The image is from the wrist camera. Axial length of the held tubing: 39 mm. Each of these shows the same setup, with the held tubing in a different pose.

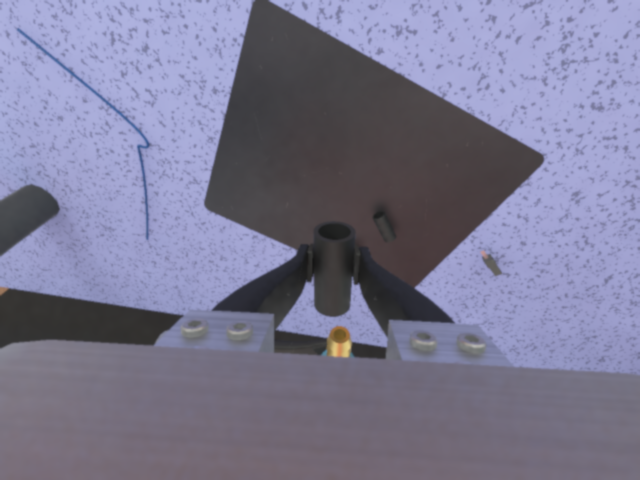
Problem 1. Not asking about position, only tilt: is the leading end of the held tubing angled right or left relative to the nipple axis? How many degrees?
1° right
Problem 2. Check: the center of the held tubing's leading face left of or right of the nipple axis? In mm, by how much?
4.5 mm left
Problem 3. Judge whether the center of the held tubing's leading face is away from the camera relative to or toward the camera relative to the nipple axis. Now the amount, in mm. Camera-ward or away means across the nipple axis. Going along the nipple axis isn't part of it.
3.2 mm away
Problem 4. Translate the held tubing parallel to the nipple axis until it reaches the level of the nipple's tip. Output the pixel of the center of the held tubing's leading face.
[331, 328]
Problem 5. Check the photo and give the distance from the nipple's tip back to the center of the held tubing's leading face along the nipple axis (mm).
19.5

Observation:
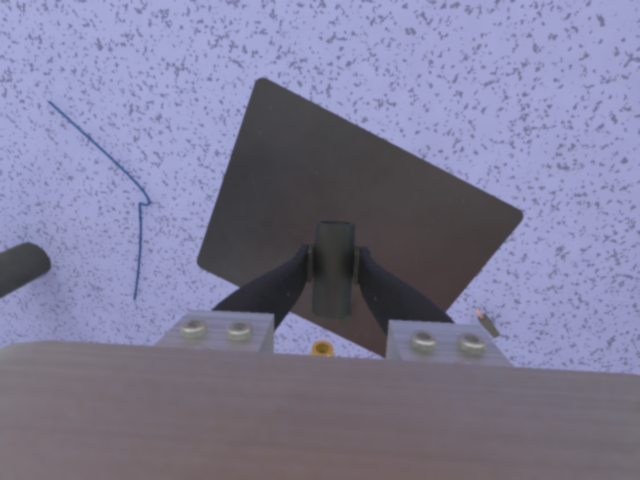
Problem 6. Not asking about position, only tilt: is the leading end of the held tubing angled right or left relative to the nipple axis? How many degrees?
1° left
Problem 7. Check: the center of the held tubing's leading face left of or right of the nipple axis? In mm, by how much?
3.2 mm right
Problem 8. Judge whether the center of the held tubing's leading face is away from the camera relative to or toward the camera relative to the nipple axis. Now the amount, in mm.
1.3 mm away
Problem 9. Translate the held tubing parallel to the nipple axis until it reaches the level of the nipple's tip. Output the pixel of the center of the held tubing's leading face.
[329, 346]
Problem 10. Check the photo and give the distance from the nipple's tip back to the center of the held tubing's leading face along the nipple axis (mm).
20.3

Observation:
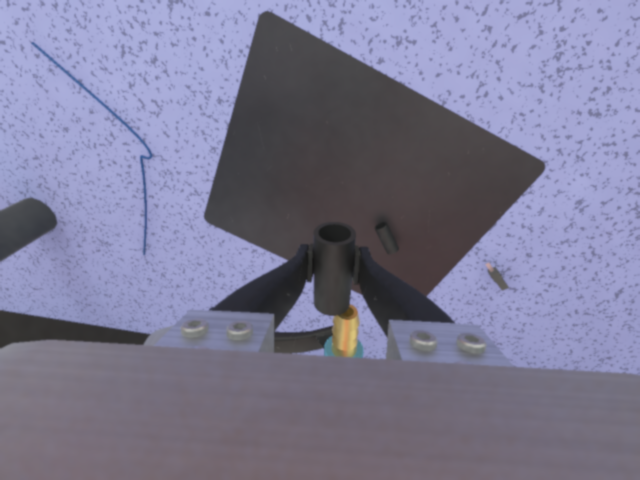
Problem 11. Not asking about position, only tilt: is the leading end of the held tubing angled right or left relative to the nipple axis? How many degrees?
0°
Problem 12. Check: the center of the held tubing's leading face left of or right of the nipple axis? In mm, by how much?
7.3 mm left
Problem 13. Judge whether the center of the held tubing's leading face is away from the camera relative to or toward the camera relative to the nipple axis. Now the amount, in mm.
4.5 mm away
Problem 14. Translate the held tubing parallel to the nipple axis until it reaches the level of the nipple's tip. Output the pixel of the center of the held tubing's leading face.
[331, 303]
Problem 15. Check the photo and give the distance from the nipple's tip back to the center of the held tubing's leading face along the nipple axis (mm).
0.4

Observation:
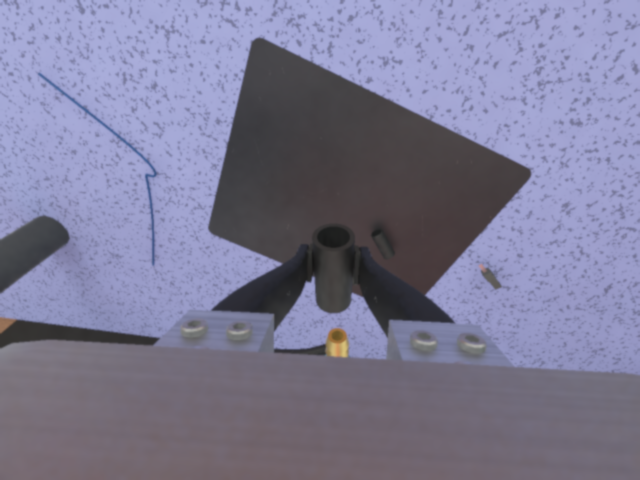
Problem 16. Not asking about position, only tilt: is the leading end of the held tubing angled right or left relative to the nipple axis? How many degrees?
0°
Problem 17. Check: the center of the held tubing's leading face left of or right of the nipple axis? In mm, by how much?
1.9 mm left
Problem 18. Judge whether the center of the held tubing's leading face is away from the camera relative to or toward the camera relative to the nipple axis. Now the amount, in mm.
0.9 mm away
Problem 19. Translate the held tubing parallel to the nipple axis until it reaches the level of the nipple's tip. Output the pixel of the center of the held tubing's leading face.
[333, 334]
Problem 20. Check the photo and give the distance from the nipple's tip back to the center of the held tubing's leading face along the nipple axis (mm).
26.2

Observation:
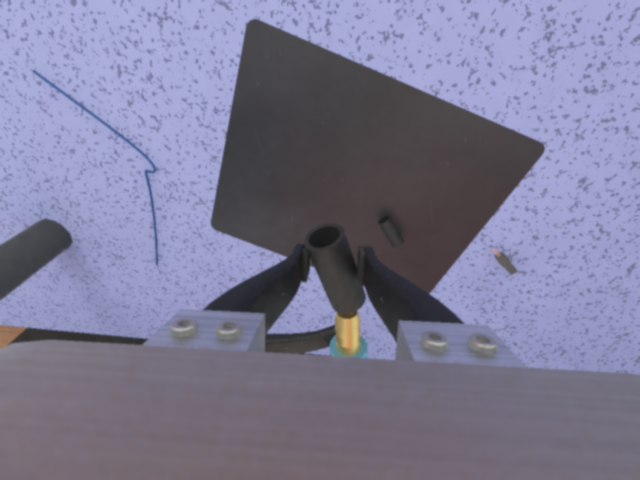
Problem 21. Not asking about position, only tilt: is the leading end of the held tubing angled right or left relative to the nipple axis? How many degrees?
13° right
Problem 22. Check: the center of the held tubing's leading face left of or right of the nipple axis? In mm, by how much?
0.7 mm right
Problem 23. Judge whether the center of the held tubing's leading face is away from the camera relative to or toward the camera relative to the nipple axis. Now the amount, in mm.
1.9 mm away
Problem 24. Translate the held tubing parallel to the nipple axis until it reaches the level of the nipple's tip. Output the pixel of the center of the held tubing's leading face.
[348, 307]
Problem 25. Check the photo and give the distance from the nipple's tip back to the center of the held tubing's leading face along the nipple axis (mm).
5.7
